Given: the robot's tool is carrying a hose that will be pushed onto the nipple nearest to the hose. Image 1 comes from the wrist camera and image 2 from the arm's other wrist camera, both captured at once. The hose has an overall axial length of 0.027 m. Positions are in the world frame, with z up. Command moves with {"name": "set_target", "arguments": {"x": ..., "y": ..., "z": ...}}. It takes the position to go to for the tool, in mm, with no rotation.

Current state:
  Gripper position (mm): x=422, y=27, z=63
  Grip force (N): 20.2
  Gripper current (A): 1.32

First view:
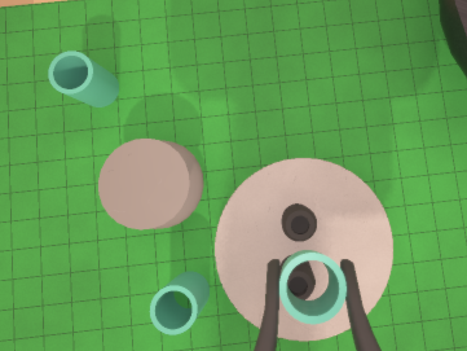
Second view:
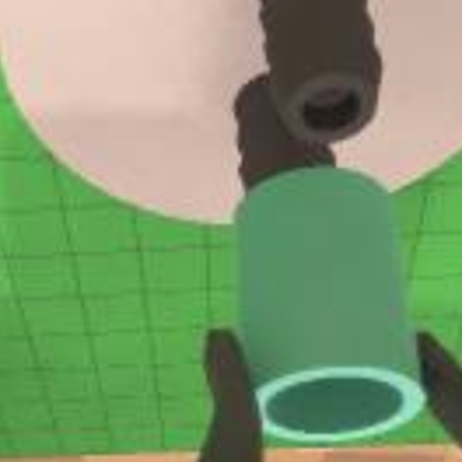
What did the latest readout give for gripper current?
1.32 A
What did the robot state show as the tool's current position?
x=422, y=27, z=63
